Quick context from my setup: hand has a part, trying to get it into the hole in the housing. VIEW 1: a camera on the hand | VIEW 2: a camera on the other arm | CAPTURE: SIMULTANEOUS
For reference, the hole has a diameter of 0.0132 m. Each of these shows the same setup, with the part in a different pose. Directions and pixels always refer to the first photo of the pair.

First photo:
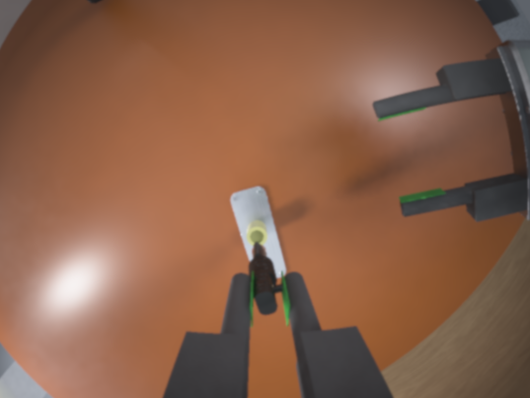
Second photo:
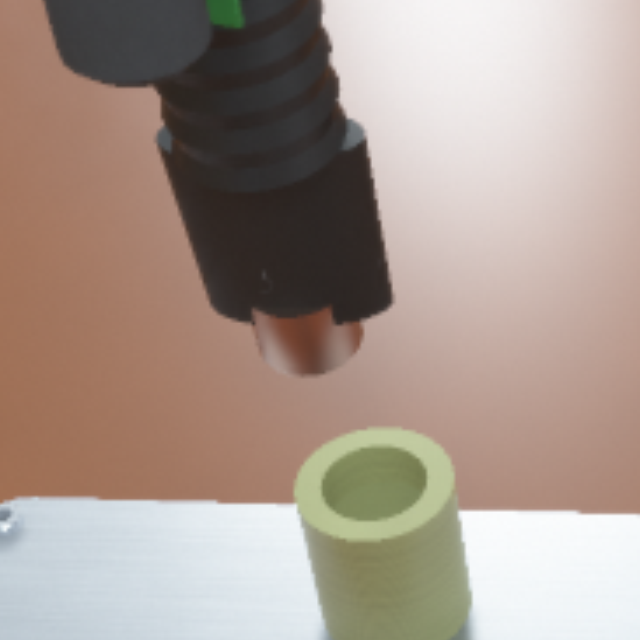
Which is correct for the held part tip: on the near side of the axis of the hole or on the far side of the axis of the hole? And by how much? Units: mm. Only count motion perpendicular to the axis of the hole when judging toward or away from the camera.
Far side, 3.6 mm
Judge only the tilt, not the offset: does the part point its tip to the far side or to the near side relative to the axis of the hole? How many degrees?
0°

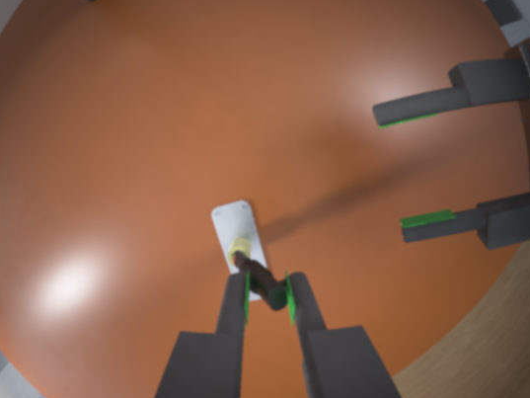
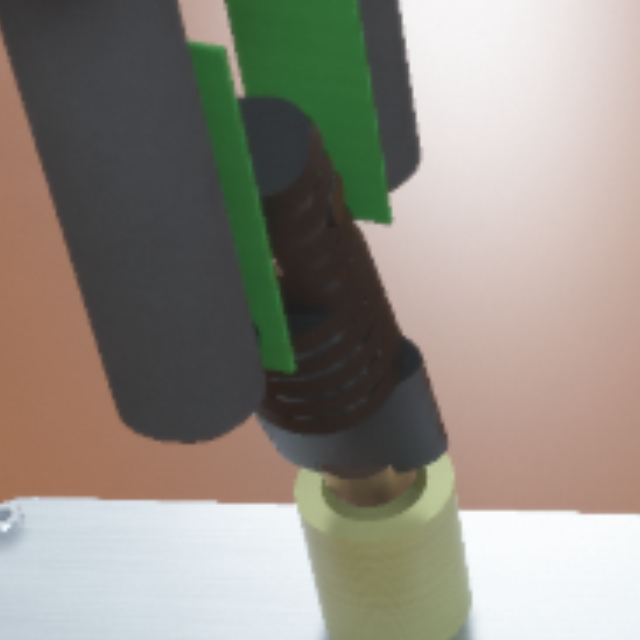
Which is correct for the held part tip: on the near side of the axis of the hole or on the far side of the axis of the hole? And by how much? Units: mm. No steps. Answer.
Far side, 0.2 mm
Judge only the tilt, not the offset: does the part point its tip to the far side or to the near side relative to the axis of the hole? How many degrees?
Far side, 11°

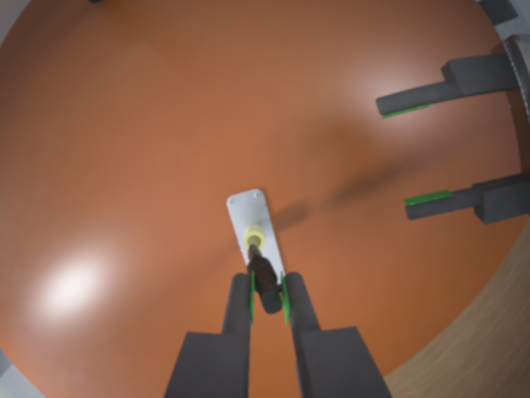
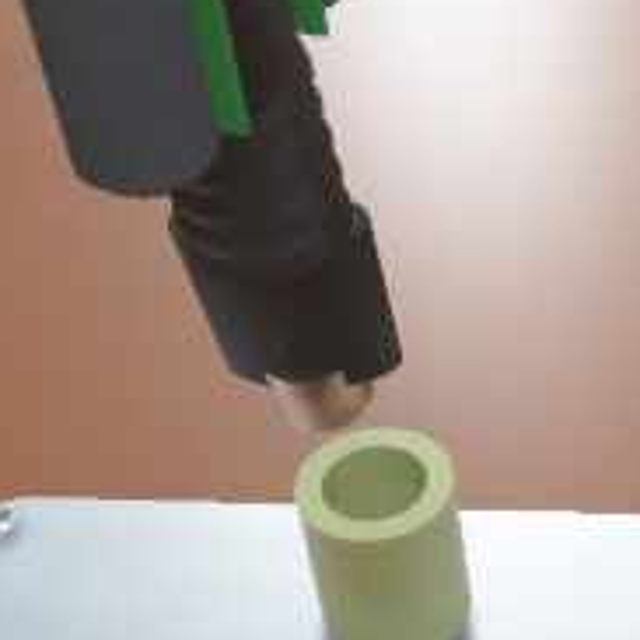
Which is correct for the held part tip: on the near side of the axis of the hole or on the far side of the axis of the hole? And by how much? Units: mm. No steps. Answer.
Far side, 4.6 mm
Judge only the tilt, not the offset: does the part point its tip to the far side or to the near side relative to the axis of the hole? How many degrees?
Far side, 1°
